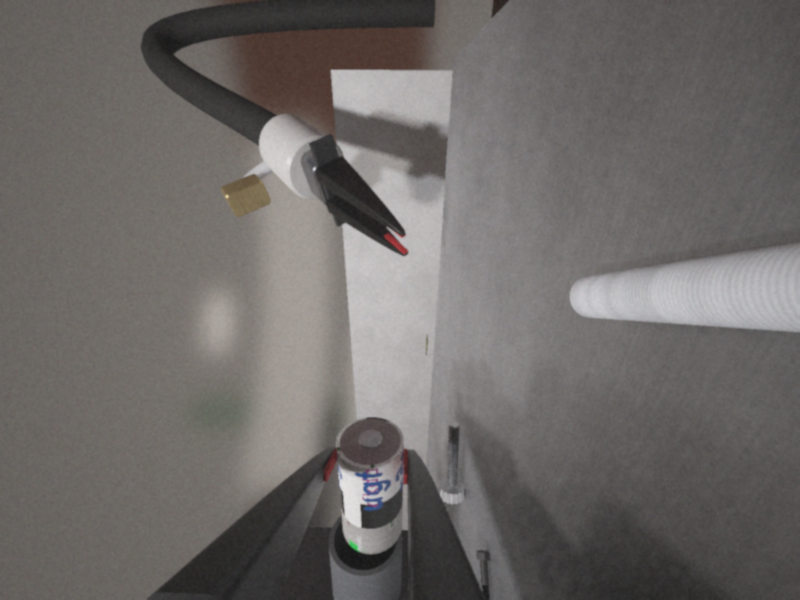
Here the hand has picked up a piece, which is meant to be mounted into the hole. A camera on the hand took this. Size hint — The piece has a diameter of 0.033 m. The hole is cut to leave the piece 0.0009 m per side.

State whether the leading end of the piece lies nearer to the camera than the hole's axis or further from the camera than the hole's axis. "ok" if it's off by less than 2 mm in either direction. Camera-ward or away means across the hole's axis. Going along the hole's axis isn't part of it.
Further

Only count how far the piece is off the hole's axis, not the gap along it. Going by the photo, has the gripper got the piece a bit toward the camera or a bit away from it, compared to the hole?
A bit away from the camera, 4.0 mm.

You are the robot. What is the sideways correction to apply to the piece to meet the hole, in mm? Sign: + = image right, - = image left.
-4.1 mm

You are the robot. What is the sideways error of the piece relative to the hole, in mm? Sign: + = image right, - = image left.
+4.1 mm

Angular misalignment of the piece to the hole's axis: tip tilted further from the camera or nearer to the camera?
Further

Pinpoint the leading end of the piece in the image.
(372, 523)

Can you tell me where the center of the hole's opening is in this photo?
(365, 536)

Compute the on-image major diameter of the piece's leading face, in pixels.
60

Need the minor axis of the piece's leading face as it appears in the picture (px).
56

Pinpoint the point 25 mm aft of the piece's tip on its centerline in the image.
(371, 491)

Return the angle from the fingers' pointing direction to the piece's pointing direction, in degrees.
65

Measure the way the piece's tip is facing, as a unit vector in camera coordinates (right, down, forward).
[-0.01, 0.92, 0.40]

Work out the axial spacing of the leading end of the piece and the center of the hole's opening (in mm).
4.5

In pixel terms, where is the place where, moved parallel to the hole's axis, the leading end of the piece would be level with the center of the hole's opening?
(372, 528)

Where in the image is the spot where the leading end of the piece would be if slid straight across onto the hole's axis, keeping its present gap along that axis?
(365, 530)

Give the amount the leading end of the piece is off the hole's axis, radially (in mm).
5.7
